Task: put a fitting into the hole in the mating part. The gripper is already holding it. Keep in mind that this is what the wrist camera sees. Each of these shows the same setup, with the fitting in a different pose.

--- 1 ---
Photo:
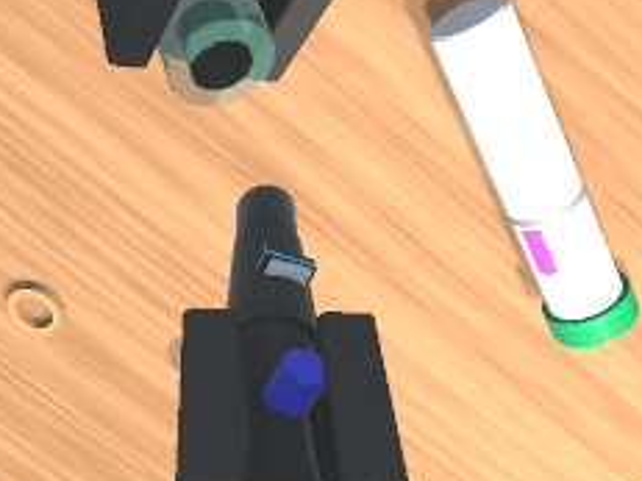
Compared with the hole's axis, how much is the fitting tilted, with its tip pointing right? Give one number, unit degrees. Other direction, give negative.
10
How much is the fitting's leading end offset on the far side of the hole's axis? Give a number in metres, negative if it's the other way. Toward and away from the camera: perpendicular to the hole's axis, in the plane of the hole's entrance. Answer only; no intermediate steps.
0.0047
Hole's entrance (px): (221, 66)
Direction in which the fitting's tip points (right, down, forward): [0.07, -0.72, 0.69]

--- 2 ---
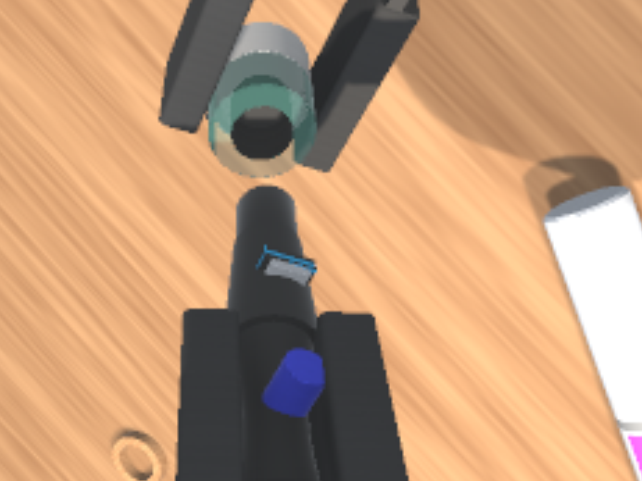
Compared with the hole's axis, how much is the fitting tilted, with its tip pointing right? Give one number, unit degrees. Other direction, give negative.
0
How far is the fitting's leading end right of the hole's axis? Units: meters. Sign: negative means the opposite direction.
0.0000
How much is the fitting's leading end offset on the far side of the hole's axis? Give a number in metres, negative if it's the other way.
0.0000
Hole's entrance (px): (262, 133)
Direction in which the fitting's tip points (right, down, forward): [0.07, -0.72, 0.69]

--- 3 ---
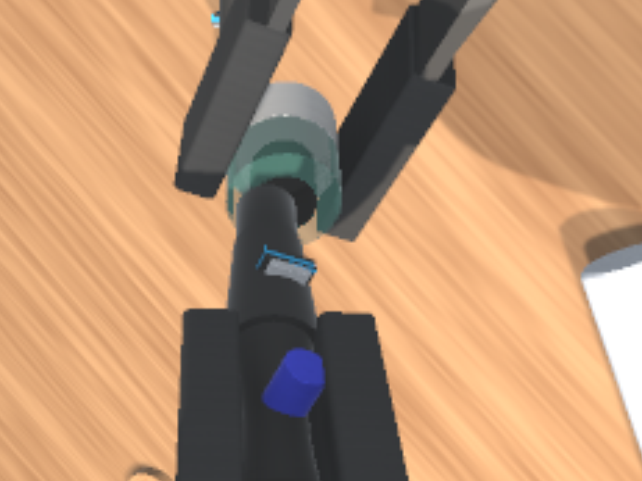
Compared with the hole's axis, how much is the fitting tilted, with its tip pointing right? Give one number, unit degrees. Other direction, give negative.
-2
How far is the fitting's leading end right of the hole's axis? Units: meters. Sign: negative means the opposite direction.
-0.0030
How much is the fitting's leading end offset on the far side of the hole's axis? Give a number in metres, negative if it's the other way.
-0.0018
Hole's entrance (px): (283, 204)
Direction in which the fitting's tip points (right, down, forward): [0.07, -0.72, 0.69]

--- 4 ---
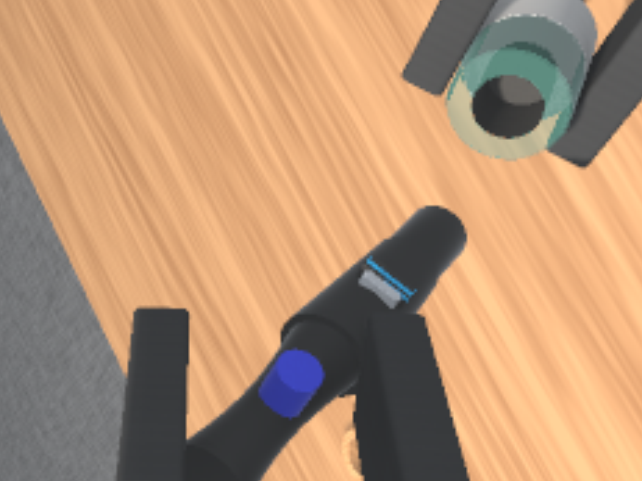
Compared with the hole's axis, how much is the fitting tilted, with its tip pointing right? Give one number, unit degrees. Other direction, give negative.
13
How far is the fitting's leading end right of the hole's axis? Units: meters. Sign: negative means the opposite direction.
-0.0022
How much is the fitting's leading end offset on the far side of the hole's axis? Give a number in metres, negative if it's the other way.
0.0138
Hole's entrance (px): (507, 107)
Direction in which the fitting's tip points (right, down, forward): [0.62, -0.59, 0.51]

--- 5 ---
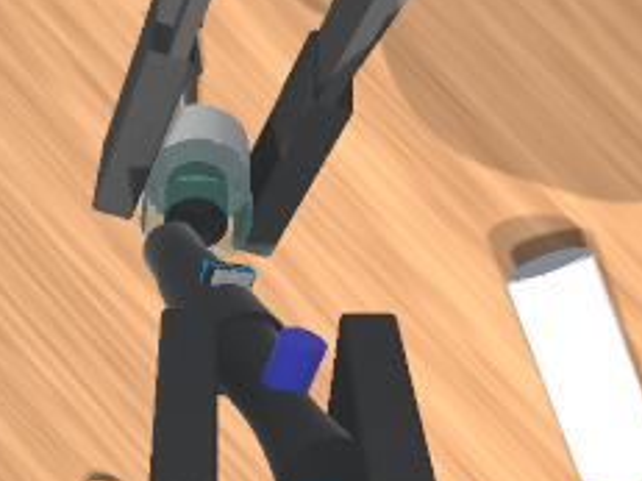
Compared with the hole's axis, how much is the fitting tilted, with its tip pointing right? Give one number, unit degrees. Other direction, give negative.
-19
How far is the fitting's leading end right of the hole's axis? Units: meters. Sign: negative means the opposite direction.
-0.0045
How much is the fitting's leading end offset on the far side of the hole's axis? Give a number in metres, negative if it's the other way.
-0.0009
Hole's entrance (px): (195, 224)
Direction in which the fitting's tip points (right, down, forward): [-0.27, -0.56, 0.78]
